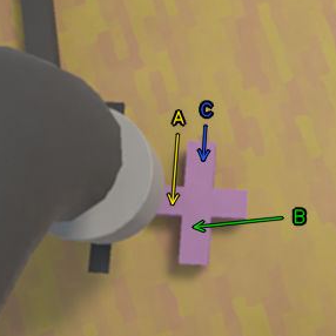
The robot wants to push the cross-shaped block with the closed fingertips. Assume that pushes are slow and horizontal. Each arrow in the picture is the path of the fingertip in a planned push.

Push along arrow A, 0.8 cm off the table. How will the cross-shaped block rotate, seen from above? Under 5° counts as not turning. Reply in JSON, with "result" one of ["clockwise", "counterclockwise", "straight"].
{"result": "counterclockwise"}
